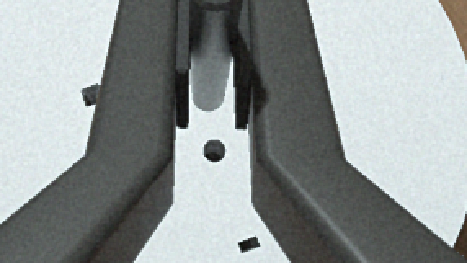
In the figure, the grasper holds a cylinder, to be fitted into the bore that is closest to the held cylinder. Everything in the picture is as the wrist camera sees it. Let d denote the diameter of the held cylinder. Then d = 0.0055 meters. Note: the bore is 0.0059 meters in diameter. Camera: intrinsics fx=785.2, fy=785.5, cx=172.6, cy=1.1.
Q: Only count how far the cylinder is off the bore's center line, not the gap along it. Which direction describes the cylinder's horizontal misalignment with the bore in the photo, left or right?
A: Left
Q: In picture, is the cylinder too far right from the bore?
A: No
